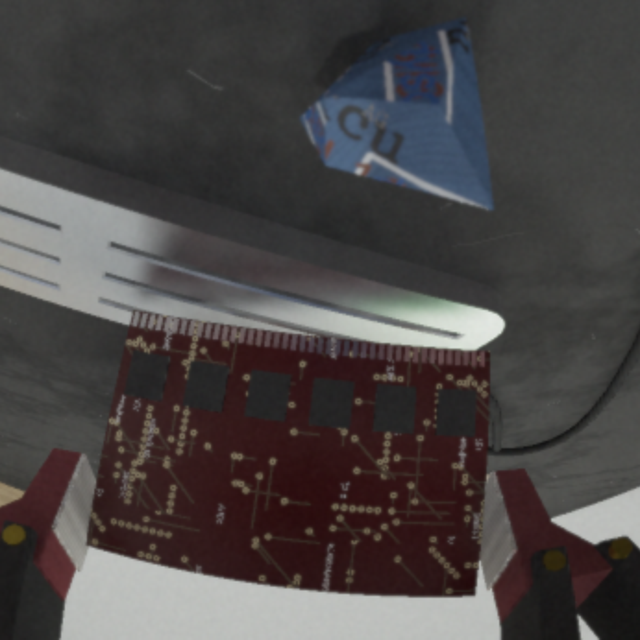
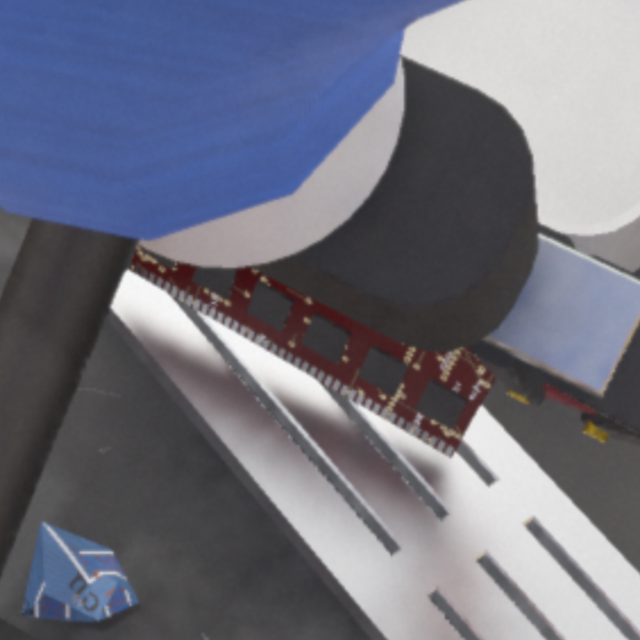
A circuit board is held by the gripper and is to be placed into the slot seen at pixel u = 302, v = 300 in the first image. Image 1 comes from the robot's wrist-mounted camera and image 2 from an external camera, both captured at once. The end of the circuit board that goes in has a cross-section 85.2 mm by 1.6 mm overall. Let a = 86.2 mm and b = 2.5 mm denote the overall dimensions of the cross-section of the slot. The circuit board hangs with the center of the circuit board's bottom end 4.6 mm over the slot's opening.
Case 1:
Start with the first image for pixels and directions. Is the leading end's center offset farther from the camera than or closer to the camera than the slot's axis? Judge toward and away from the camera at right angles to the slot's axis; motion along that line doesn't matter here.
farther

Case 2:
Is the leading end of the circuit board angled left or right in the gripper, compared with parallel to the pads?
right

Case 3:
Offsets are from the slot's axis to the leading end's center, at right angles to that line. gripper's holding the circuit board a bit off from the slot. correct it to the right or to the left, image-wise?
to the left

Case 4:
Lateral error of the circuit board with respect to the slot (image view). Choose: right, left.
Right

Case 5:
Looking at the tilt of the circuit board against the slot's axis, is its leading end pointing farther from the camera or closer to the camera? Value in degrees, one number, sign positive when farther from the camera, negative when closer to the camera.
-9

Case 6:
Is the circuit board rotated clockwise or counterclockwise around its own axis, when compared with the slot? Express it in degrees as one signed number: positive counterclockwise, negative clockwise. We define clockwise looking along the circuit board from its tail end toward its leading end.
22

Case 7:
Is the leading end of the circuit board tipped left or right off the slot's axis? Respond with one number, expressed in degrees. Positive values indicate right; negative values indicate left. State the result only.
3
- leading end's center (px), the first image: (309, 335)
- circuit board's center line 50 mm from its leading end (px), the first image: (281, 552)
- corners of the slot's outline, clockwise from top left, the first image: (115, 244), (459, 334), (453, 338), (114, 250)
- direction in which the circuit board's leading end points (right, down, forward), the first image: [0.12, -0.86, 0.50]
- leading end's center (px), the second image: (283, 358)
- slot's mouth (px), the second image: (269, 402)
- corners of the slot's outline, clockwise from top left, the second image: (153, 275), (162, 270), (397, 542), (388, 549)
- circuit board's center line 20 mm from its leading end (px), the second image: (304, 304)
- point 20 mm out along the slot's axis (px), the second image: (278, 357)
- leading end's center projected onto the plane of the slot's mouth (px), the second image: (281, 368)
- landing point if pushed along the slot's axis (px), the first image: (310, 318)

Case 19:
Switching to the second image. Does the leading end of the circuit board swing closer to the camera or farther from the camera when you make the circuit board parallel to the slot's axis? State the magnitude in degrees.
farther, 7 deg

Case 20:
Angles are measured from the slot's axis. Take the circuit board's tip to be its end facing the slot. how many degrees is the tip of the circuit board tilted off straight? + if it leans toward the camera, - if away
+7°
